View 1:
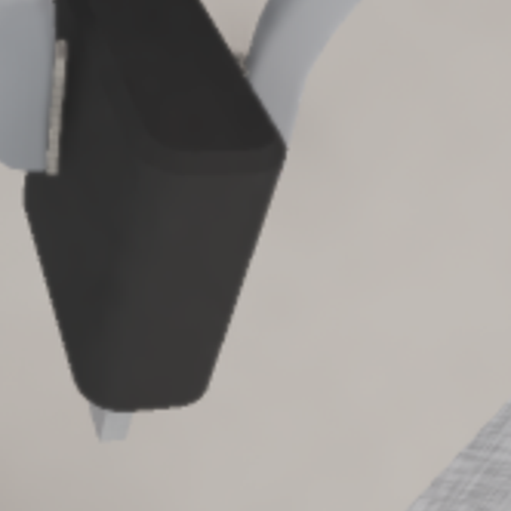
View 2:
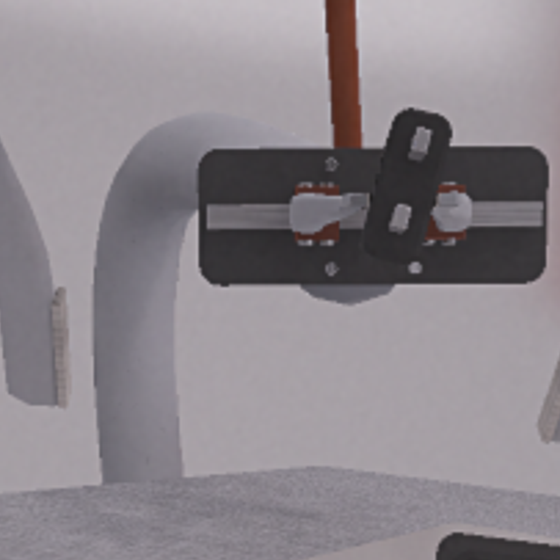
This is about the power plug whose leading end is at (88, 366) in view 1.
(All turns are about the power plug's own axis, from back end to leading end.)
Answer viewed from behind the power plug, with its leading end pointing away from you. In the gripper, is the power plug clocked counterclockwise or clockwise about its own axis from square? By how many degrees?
counterclockwise, 15°
